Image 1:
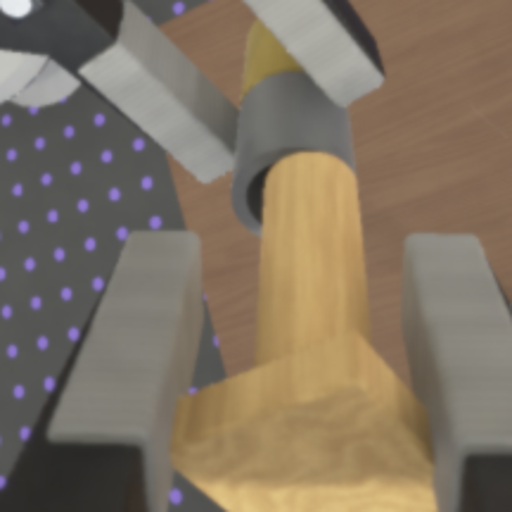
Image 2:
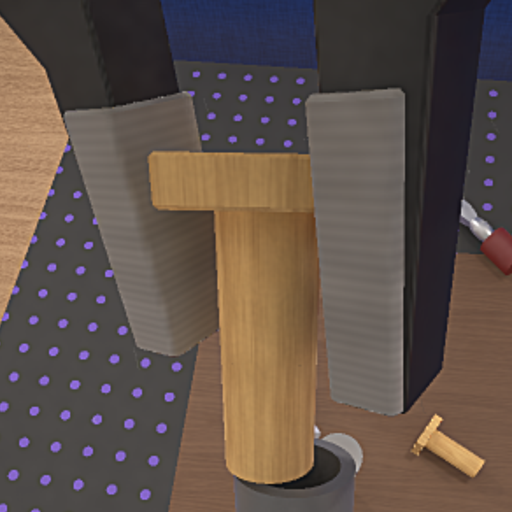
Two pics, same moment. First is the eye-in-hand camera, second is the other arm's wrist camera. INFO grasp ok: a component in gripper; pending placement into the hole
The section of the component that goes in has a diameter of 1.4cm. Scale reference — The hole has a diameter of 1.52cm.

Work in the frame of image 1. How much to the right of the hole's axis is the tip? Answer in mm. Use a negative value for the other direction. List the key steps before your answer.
Tip at (310, 188), hole at (294, 198)
Gap along the axis ≈ 1.4 mm
Pushed straight in, it lands at (310, 182)
Its miss has a component of 16.5 px to the right
Scale that way ≈ 6.46 px/mm
Offset = 16.5 / 6.46 = 2.6 mm
=> 2.6
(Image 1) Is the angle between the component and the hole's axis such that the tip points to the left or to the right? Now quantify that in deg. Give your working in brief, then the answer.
Tip at (310, 188)
30 mm back along its center line: (313, 361)
If it were straight, that would be at (316, 359)
The difference has a component of 2.9 px to the left
At about 8.59 px/mm, that's 2.9 / 8.59 = 0.3 mm
Its tail end leans asin(0.3 / 30) = 1° that way, so its tip points to the right
=> right, 1 degree
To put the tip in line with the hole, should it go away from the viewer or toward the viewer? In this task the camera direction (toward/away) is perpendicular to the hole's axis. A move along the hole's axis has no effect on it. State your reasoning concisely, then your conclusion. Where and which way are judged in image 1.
Image 1: tip at (310, 188), hole at (294, 198)
Image 2: tip at (269, 460), hole at (294, 464)
Let g be the gap along the axis, d the offset away from image 1's camera, and s the offset to the right in image 1
s ≈ 2.6 mm
In image 1 it looks -1.5 mm out along the axis: 0.66 g + 0.75 d - 0.01 s = -1.5
In image 2 it looks 0.6 mm out along the axis: 0.87 g + 0.42 d + 0.28 s = 0.6
Solving: g = 1.4 mm, d = -3.2 mm
=> away
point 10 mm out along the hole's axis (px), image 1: (294, 245)
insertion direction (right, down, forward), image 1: [0.03, -0.52, 0.86]
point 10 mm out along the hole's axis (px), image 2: (294, 408)
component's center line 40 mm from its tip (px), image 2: (268, 187)
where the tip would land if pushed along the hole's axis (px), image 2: (270, 468)
